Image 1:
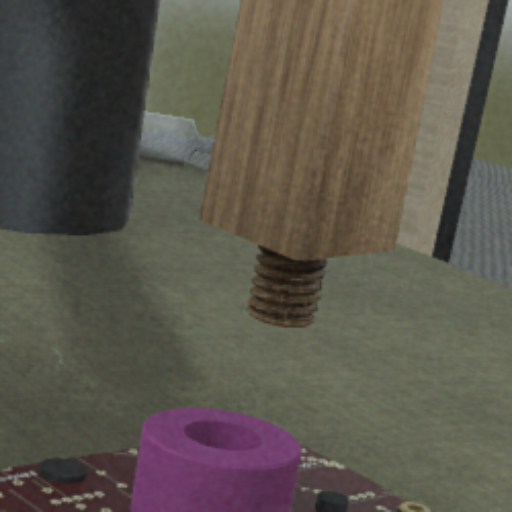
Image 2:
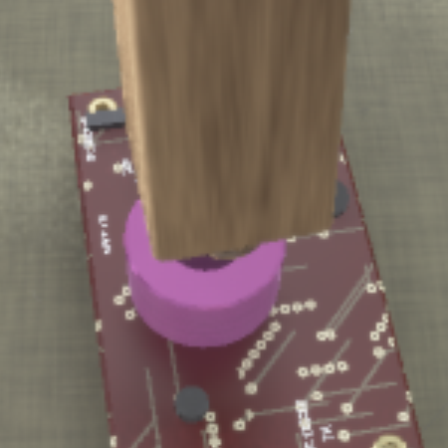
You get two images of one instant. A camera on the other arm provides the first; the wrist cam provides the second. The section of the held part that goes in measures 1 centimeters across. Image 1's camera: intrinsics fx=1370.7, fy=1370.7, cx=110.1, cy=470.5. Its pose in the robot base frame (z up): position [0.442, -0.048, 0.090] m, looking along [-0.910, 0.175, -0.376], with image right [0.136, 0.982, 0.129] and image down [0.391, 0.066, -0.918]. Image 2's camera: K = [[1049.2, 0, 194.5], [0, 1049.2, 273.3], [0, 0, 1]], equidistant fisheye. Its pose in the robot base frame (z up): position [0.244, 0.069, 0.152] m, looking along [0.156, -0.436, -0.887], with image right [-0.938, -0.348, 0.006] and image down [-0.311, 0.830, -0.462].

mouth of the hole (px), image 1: (222, 435)
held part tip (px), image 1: (280, 316)
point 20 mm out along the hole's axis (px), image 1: (246, 297)
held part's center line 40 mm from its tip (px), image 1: (338, 20)
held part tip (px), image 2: (227, 226)
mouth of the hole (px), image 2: (205, 235)
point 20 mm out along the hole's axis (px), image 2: (207, 154)
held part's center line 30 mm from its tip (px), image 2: (224, 68)
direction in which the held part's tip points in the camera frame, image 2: [0.04, 0.48, 0.88]
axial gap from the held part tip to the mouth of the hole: 16 mm
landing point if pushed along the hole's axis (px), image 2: (223, 287)
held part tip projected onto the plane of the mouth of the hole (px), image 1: (260, 425)
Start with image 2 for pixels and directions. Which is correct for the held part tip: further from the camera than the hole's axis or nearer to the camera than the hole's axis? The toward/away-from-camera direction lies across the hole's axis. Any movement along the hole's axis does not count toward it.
nearer
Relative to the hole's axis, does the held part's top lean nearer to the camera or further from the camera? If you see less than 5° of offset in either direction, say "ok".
ok
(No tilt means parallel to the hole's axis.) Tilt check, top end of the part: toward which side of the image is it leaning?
Left
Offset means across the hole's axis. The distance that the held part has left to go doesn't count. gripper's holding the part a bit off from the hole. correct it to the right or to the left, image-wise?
to the left
